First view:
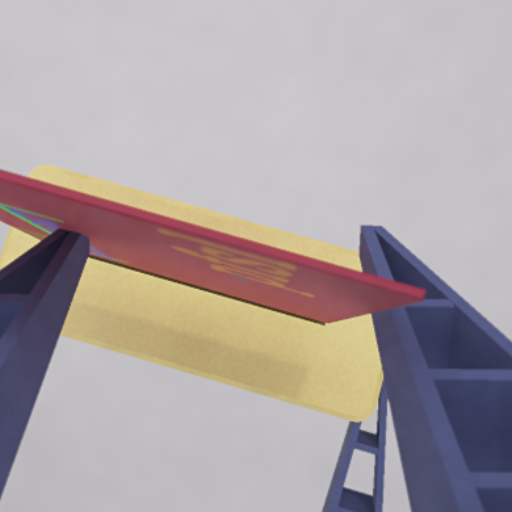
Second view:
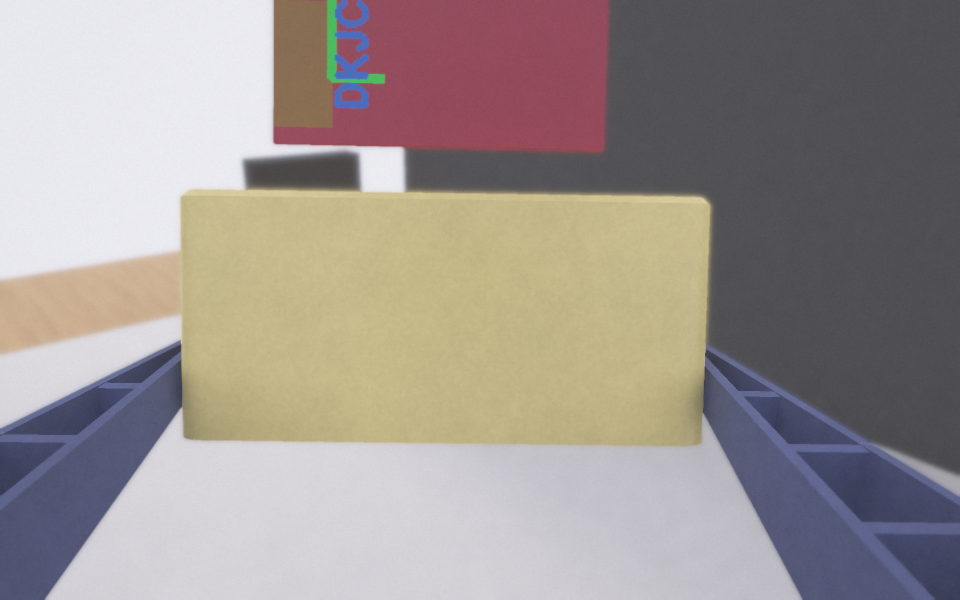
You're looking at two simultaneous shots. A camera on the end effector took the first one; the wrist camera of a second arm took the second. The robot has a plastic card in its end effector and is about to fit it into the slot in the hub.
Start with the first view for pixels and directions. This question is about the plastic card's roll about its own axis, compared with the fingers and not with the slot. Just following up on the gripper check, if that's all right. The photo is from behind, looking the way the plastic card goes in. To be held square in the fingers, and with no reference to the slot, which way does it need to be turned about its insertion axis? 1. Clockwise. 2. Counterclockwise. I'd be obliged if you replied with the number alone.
2
